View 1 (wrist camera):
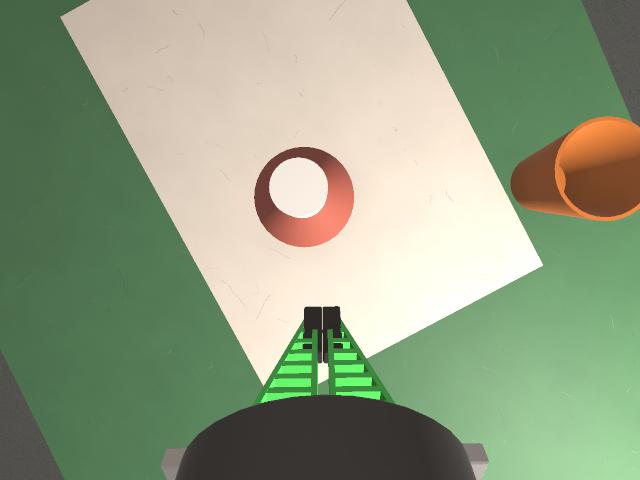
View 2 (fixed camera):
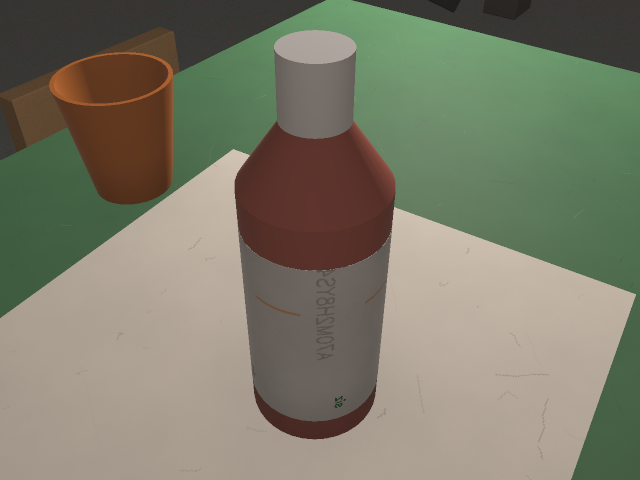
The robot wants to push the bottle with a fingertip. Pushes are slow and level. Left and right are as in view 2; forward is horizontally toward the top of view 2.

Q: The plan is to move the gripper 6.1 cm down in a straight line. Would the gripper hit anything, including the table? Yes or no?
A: No
